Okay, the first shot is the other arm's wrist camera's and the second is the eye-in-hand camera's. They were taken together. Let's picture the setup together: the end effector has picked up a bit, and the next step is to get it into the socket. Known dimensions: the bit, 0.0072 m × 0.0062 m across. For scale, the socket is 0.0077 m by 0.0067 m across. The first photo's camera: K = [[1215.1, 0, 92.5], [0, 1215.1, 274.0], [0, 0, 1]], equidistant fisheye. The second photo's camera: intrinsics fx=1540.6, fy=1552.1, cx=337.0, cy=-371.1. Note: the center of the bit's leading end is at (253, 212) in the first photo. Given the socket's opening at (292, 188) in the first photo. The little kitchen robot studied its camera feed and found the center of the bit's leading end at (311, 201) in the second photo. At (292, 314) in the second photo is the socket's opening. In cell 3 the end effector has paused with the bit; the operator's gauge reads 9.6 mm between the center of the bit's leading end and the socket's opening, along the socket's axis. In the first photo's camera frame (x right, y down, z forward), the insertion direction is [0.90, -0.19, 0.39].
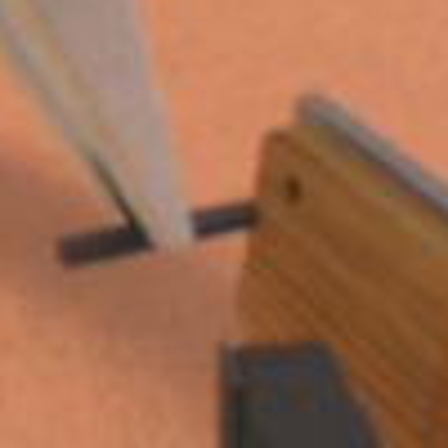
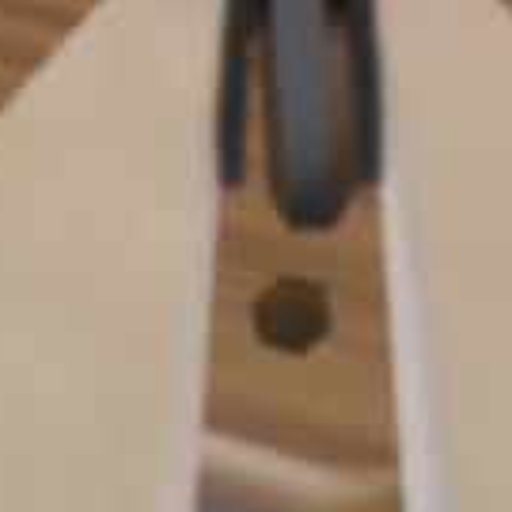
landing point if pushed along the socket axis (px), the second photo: (313, 267)
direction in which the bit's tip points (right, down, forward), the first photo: [0.89, -0.20, 0.41]

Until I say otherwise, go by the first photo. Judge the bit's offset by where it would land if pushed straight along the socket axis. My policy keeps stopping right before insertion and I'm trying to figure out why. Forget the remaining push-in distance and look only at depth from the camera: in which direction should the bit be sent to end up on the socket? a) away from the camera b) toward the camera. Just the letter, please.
b
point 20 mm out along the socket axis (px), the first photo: (217, 203)
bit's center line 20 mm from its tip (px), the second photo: (302, 42)
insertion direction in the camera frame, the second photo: [0.00, 0.81, 0.58]
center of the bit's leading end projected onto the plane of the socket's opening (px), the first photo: (289, 205)

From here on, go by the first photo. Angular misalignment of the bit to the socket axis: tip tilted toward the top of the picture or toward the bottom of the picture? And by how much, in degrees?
up, 0.5°

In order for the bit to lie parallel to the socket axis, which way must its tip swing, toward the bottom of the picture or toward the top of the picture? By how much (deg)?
down, 0.5°
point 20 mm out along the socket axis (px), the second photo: (286, 169)

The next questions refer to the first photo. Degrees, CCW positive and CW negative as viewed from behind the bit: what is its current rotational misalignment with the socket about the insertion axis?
18.0°

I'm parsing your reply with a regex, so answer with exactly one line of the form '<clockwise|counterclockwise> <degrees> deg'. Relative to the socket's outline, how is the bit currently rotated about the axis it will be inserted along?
counterclockwise 18.0 deg

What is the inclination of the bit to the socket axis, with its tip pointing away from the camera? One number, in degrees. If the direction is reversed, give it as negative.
1.2
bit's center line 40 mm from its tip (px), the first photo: (94, 246)
